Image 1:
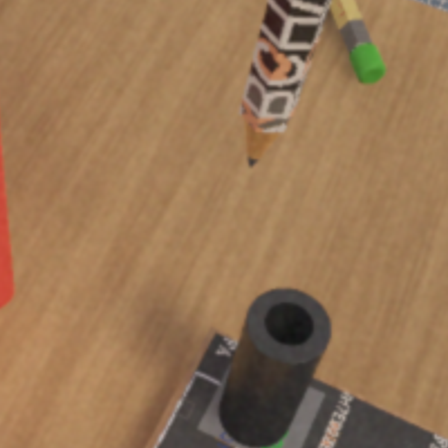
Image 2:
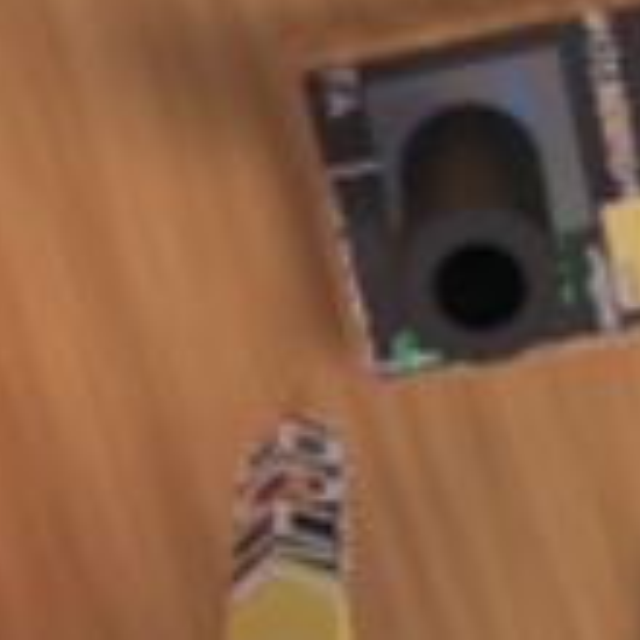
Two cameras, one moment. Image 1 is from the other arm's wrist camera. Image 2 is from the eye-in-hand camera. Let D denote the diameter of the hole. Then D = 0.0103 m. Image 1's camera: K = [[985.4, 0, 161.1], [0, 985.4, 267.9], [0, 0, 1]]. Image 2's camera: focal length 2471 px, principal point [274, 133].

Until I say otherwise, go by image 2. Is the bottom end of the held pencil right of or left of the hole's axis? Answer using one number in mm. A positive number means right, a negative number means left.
-17.7
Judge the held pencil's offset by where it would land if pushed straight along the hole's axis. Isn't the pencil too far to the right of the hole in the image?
No
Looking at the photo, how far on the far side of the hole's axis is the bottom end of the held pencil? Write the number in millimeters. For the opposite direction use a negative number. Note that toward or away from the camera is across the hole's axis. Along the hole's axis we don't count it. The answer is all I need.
-1.0
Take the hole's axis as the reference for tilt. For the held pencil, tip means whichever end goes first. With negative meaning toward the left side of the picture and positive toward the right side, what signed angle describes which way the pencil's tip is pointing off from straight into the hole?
-2°
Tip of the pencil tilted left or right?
Left
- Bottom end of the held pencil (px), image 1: [251, 165]
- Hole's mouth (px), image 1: [289, 323]
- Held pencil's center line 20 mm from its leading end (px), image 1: [273, 91]
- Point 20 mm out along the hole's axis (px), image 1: [309, 271]
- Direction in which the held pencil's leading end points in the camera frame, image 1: [-0.10, 0.52, 0.85]
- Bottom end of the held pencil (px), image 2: [298, 396]
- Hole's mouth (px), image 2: [479, 287]
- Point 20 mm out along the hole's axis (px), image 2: [484, 352]
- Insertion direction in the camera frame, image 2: [0.06, -0.26, 0.96]
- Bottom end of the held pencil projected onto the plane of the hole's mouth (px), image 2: [314, 274]
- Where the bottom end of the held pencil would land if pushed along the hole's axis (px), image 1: [224, 271]
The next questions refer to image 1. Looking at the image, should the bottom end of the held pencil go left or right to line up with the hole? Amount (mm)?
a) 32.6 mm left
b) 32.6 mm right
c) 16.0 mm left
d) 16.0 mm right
d
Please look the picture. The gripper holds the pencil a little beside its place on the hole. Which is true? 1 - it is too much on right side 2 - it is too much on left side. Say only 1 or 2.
2
